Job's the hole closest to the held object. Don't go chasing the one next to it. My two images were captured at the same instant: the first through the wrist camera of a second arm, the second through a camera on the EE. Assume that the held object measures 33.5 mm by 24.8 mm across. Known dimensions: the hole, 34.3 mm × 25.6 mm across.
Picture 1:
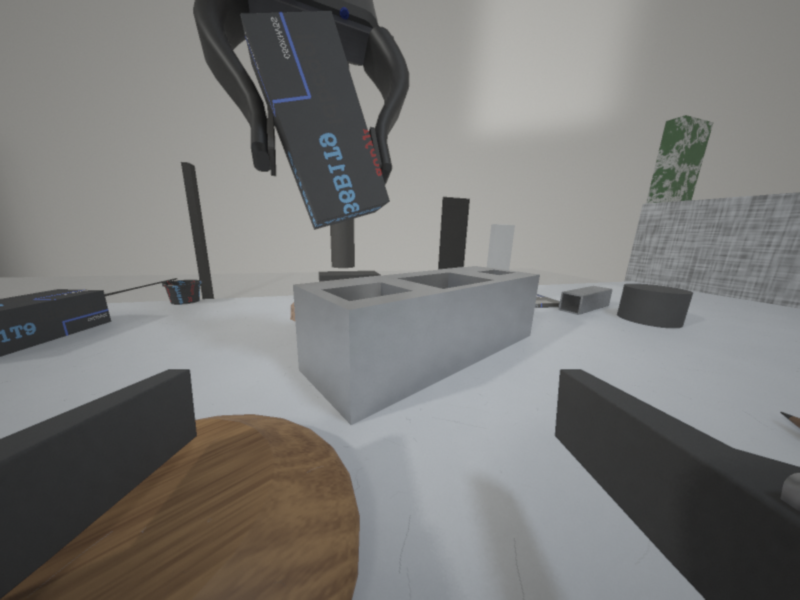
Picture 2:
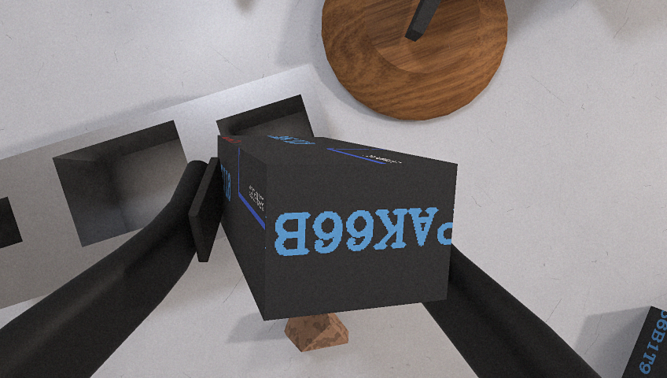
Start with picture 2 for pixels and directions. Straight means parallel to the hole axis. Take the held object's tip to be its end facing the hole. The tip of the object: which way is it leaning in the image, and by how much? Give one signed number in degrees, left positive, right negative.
17°
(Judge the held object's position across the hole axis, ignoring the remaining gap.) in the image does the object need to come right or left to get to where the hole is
left
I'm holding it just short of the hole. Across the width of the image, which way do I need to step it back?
To the left.
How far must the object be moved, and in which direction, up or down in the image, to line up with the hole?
14.4 mm up
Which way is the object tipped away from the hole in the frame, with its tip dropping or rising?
rising
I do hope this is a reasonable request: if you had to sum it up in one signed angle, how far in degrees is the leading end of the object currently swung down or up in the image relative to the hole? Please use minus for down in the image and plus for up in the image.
+9°
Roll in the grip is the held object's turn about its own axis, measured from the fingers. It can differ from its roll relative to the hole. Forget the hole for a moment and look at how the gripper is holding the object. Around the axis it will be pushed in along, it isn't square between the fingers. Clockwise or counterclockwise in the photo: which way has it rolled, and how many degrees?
clockwise, 2 degrees
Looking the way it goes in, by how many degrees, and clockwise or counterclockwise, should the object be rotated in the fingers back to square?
It should be rotated 2° counterclockwise back to square.
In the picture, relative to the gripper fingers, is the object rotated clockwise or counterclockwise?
It's rotated clockwise.
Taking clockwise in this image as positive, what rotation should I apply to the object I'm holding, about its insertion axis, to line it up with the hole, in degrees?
-18°
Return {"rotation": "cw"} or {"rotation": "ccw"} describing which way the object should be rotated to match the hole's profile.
{"rotation": "ccw"}
